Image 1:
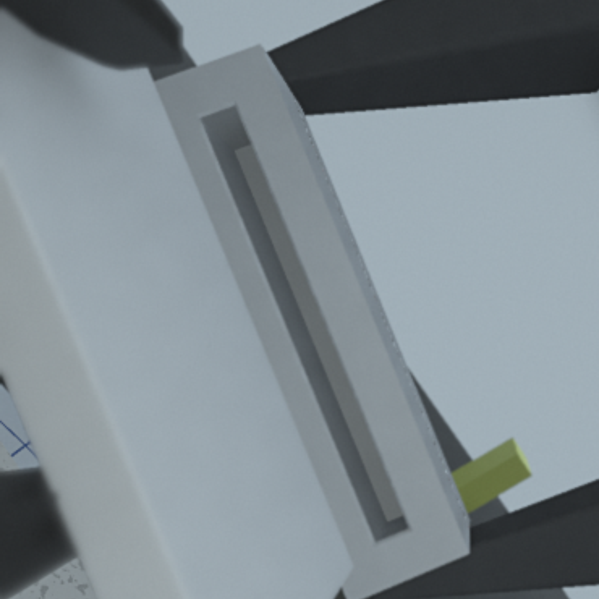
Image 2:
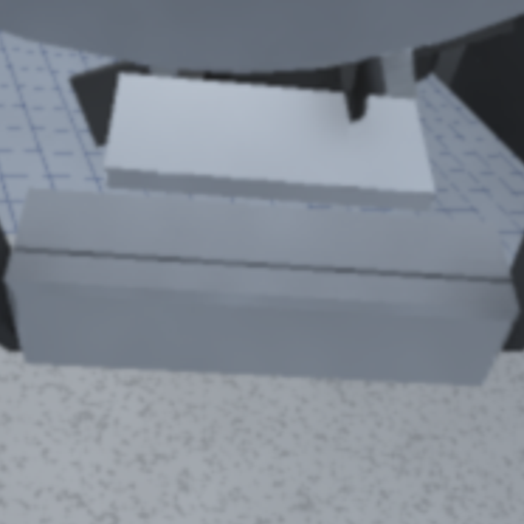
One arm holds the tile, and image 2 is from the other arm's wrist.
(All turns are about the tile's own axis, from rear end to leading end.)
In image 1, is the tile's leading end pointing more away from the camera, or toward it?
Away
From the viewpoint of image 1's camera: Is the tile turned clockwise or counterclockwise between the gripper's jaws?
Counterclockwise
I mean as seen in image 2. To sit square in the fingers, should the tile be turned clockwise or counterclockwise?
Counterclockwise
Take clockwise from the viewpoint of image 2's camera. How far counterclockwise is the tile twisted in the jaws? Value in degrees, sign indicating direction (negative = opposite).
-22
